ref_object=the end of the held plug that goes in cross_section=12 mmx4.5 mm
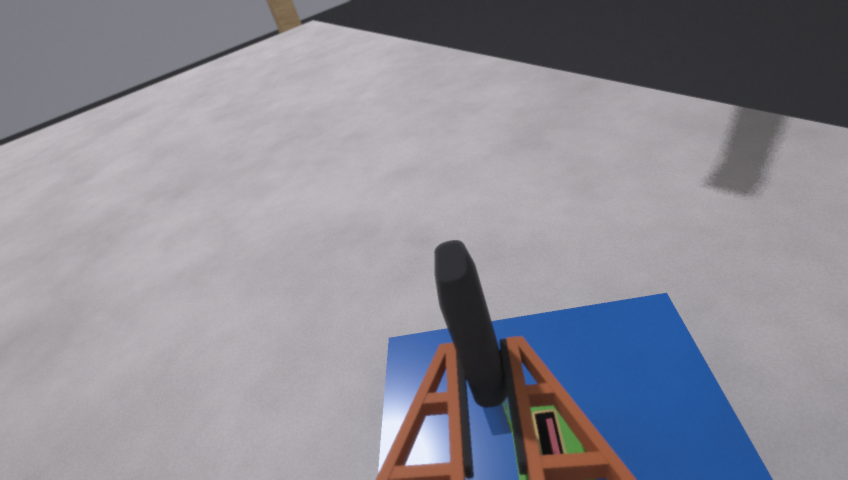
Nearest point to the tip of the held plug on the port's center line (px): (546, 417)
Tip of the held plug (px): (499, 410)
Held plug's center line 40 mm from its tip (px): (458, 287)
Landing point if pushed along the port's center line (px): (503, 429)
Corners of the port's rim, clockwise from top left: (534, 413), (553, 411), (565, 461), (544, 463)
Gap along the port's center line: 8.1 mm
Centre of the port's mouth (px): (549, 436)
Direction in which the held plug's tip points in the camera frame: [0.28, 0.77, 0.57]
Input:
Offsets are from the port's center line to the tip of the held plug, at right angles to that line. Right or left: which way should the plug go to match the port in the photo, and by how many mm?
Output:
Right, 10.1 mm
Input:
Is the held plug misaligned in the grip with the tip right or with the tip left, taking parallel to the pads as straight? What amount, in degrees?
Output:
Right, 7°
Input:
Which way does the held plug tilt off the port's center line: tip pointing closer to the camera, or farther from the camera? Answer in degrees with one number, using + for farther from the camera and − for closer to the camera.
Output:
-2
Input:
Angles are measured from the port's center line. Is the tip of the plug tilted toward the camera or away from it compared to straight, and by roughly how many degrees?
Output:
Toward the camera, 2°
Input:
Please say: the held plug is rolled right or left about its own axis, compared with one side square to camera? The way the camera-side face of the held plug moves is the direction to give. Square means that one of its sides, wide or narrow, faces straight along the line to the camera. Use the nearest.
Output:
Left
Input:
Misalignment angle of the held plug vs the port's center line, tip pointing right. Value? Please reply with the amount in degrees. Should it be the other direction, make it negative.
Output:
2
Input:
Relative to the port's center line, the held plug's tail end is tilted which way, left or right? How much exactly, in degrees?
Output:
Left, 2°
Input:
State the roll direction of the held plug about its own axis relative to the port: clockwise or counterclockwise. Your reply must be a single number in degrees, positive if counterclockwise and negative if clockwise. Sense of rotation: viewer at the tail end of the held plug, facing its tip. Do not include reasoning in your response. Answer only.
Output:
0
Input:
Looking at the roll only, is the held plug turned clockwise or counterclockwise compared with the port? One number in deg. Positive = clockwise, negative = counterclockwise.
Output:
0
